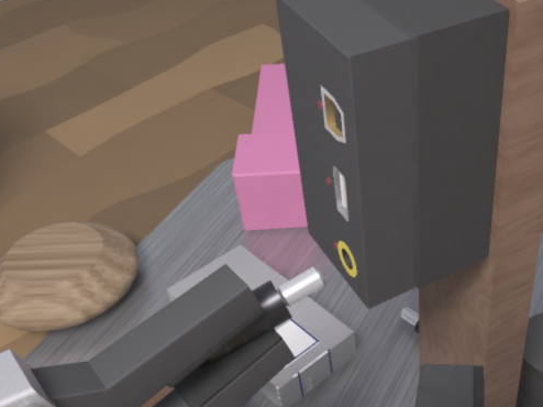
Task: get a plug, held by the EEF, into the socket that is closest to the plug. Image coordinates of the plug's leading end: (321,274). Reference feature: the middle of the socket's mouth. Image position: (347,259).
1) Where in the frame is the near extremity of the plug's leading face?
(322,274)
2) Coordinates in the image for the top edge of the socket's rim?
(342,248)
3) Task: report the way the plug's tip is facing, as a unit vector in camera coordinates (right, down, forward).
[0.84, -0.50, 0.20]
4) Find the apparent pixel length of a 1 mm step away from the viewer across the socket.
1.2
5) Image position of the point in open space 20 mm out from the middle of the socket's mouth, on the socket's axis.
(273,290)
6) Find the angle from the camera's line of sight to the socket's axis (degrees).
73°
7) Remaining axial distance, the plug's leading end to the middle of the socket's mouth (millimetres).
9 mm
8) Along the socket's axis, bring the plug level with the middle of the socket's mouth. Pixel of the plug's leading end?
(353,261)
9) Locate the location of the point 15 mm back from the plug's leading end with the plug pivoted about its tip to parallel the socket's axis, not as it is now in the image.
(263,299)
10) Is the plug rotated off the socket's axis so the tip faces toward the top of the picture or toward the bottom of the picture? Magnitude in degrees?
Up, 8°
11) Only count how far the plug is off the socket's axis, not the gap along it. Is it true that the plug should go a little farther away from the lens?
Yes
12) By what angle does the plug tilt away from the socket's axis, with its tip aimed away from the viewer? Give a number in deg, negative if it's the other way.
-12
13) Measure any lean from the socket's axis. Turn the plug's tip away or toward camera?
away
